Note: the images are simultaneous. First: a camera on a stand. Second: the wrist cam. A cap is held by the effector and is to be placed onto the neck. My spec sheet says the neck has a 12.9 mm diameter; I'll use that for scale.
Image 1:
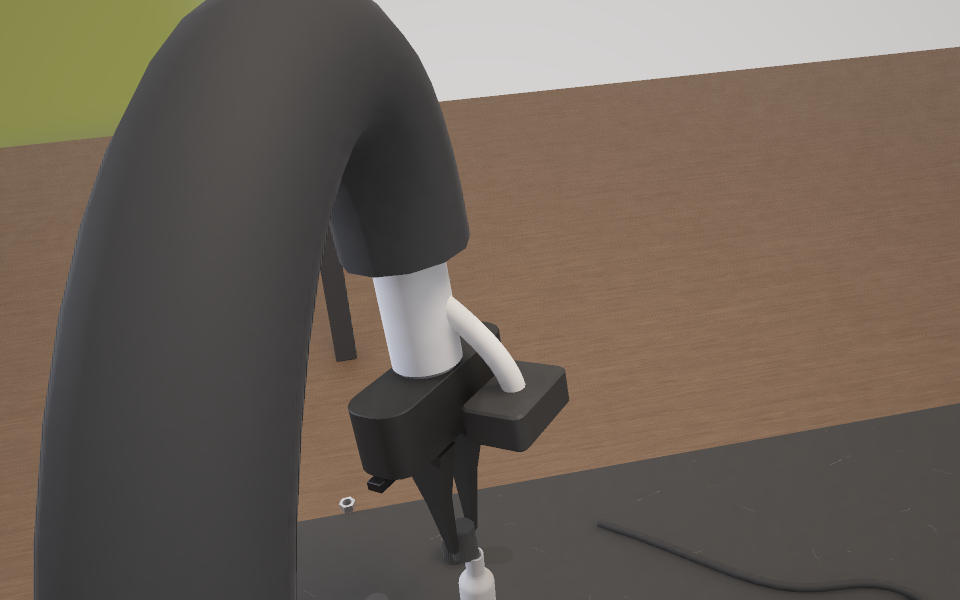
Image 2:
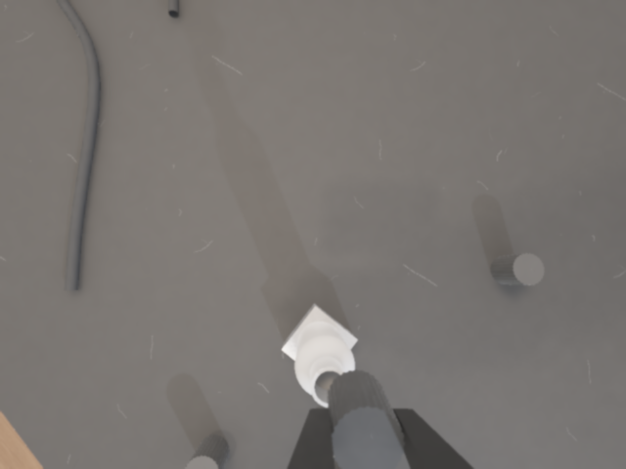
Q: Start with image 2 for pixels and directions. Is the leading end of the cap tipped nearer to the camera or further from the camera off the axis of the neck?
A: Nearer
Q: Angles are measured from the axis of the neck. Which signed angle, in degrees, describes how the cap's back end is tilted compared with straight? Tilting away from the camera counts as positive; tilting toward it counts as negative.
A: +6°
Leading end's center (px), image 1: [465, 553]
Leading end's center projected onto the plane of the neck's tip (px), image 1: [466, 560]
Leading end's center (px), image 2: [355, 398]
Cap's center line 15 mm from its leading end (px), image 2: [363, 426]
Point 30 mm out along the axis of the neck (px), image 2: [339, 428]
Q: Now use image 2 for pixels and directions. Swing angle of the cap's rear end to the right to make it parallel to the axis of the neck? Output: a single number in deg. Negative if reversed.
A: 4
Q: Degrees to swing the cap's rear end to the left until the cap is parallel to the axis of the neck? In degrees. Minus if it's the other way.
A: -4
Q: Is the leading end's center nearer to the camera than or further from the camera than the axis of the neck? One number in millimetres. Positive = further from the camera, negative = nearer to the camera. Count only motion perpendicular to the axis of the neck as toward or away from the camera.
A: 4
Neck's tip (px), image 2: [329, 387]
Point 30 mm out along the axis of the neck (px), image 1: [470, 520]
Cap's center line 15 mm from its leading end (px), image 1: [462, 535]
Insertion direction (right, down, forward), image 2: [-0.03, 0.13, 0.99]
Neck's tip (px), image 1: [474, 553]
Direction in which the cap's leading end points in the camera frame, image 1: [0.15, 0.91, 0.38]
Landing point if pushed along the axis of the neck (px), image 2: [352, 391]
